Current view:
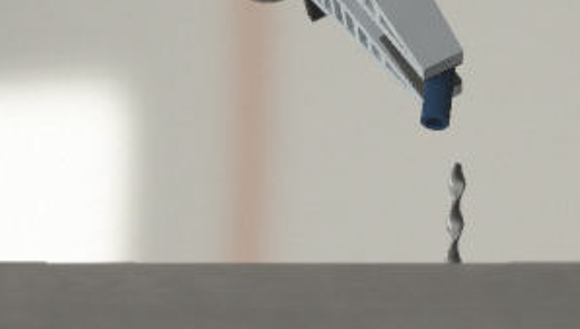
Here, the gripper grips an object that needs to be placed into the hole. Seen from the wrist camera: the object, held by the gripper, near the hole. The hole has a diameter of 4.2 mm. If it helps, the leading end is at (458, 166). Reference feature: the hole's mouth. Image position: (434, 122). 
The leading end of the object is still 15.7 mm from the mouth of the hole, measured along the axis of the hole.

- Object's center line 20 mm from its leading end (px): (453, 250)
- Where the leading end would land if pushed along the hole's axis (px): (463, 107)
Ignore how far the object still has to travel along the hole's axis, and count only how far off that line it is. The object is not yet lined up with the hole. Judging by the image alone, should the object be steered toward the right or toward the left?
Toward the left
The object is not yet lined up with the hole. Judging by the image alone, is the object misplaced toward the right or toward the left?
Toward the right
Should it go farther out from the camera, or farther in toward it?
Farther out from the camera, 8 mm.
